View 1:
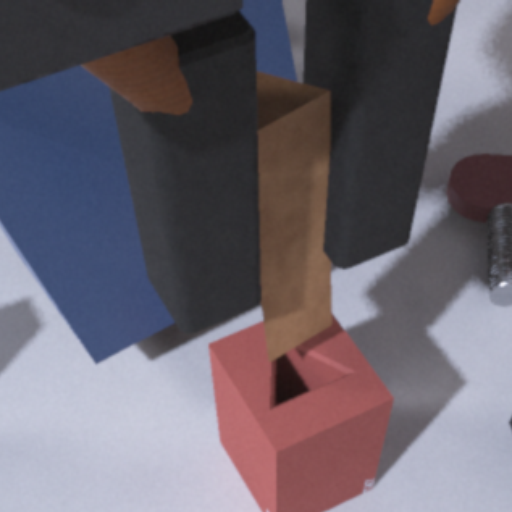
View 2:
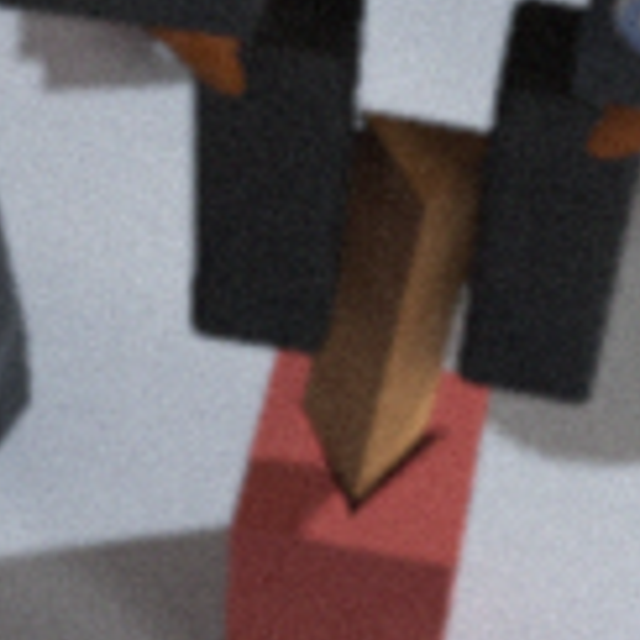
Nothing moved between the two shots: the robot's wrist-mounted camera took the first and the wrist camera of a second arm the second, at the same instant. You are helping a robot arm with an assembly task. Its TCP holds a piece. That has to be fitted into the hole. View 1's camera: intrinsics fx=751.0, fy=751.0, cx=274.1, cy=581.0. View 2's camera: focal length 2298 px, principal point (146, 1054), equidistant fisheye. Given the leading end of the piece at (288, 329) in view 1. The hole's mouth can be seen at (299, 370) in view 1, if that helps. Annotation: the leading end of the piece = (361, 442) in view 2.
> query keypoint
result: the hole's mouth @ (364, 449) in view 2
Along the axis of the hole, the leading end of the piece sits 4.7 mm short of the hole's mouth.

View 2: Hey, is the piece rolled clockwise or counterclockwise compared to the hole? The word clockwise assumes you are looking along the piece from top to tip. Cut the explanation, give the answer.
Counterclockwise

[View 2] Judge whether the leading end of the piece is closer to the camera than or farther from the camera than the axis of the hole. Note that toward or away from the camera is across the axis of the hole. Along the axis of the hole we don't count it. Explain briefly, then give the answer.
View 2: tip at (361, 442), hole at (364, 449)
View 1: tip at (288, 329), hole at (299, 370)
Let g be the gap along the axis, d the offset away from view 2's camera, and s the offset to the right in view 2
s ≈ -0.3 mm
In view 2 it looks 0.5 mm out along the axis: 0.64 g + 0.77 d = 0.5
In view 1 it looks 5.2 mm out along the axis: 0.62 g - 0.63 d - 0.47 s = 5.2
Solving: g = 4.8 mm, d = -3.3 mm
Answer: Closer

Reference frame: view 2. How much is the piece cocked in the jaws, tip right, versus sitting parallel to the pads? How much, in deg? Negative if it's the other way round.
-5

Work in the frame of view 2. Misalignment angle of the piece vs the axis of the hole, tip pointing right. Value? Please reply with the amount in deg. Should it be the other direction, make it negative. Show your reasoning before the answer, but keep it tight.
Tip at (361, 442)
30 mm back along its center line: (427, 170)
If it were straight, that would be at (388, 162)
The difference has a component of 38.7 px right
At about 14.9 px/mm, that's 38.7 / 14.9 = 2.6 mm
Its top leans asin(2.6 / 30) = 5° that way, so its tip points left
Answer: -5
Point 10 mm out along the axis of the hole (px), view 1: (302, 318)
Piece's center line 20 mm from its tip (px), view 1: (277, 205)
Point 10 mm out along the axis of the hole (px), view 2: (372, 366)
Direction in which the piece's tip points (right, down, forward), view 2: [-0.07, 0.40, 0.91]
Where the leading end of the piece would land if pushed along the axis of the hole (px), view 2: (357, 480)
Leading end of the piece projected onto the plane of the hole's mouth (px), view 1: (287, 353)
